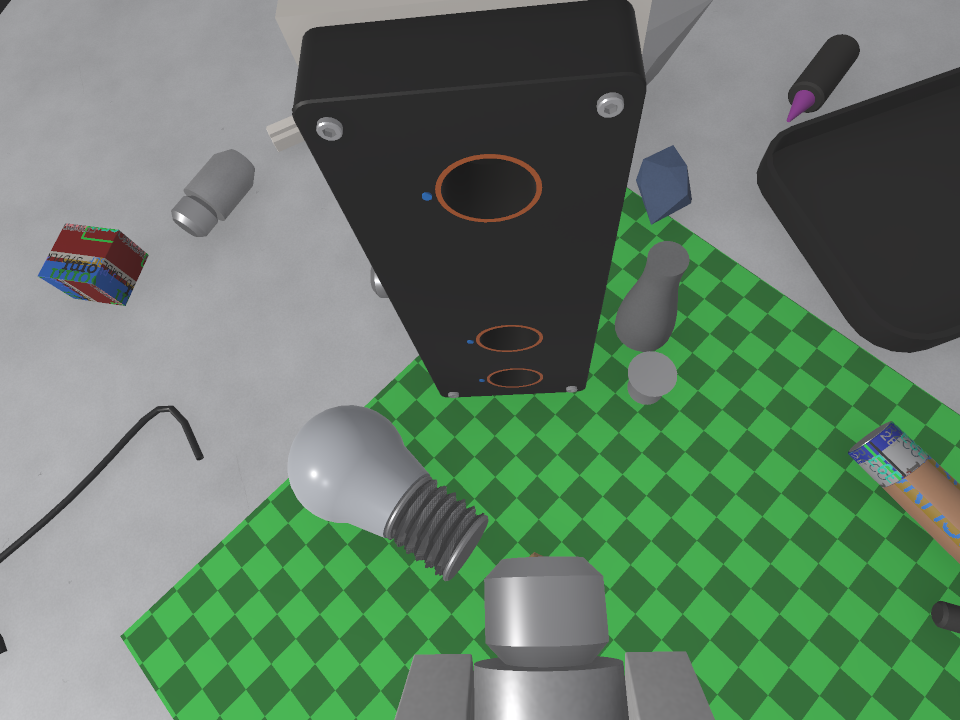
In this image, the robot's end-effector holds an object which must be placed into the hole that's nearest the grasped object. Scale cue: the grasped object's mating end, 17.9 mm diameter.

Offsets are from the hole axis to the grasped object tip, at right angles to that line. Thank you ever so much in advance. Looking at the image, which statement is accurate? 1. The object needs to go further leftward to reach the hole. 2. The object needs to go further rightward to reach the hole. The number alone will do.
1
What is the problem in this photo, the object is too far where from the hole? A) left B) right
B
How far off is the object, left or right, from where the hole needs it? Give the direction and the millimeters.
6.6 mm right
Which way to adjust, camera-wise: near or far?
Near.
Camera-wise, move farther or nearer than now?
Nearer
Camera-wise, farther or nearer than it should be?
Farther
